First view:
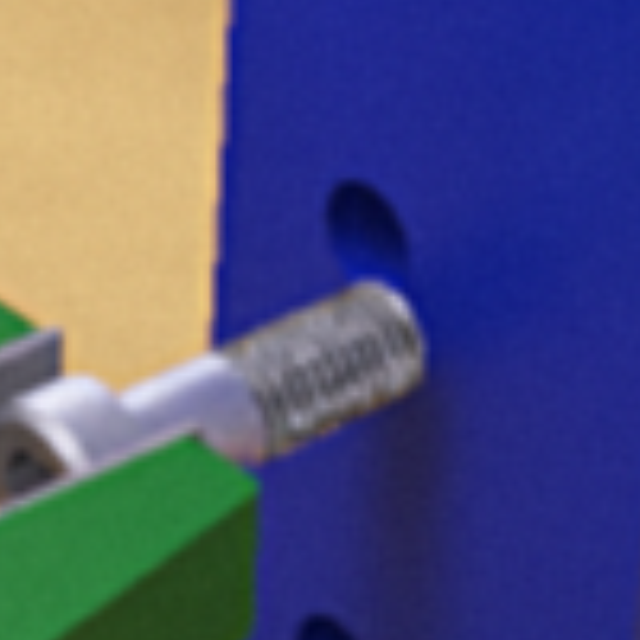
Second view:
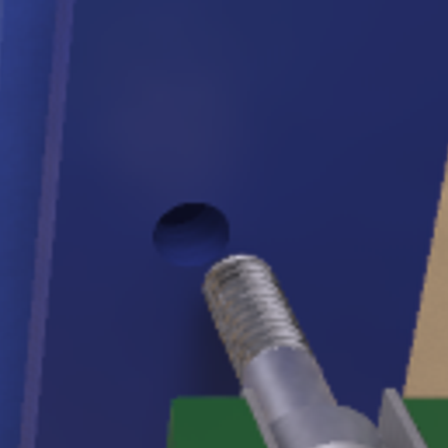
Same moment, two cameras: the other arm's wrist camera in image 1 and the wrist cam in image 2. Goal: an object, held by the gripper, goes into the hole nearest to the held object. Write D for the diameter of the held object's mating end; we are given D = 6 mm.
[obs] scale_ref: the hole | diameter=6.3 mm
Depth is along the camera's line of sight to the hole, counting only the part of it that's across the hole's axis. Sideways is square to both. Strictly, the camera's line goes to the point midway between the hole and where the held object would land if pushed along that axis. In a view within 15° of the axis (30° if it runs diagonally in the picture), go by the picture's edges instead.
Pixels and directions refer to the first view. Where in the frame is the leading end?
[387, 336]
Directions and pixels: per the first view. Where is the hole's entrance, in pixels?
[366, 238]
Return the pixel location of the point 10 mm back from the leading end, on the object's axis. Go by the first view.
[239, 405]
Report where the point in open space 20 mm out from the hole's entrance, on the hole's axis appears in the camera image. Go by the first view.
[64, 368]
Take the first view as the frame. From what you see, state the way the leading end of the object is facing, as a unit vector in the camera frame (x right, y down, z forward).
[0.79, -0.25, 0.55]
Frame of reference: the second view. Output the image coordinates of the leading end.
[237, 282]
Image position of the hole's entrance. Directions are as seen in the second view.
[191, 234]
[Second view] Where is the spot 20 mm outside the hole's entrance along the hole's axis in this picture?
[268, 411]
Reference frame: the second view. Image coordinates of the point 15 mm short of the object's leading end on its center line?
[298, 417]
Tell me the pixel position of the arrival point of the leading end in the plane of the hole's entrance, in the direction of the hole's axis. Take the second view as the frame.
[231, 268]
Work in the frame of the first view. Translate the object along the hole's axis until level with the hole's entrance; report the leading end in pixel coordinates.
[412, 325]
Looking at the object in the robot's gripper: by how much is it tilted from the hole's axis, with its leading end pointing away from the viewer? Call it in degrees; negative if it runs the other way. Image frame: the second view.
-1
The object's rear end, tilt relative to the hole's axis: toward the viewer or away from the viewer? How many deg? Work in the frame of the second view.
Away, 1 degree
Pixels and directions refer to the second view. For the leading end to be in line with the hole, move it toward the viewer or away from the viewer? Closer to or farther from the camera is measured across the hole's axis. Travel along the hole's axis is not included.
Toward
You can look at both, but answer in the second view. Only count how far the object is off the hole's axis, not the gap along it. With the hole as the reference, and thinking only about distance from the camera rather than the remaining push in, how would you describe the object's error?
Further from the camera than the target
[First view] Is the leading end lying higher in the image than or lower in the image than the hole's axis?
Lower
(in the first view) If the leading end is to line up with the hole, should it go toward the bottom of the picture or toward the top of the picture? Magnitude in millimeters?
Up, 4.9 mm
